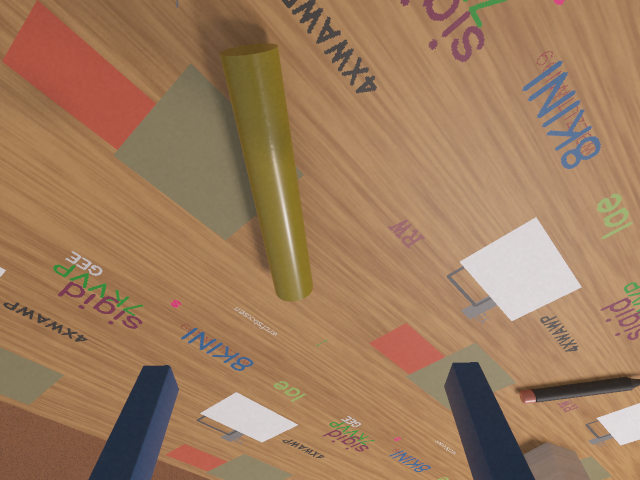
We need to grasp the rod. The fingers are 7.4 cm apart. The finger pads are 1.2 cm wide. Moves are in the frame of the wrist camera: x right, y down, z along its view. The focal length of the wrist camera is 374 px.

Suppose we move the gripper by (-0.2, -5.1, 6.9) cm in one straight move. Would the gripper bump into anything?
No.
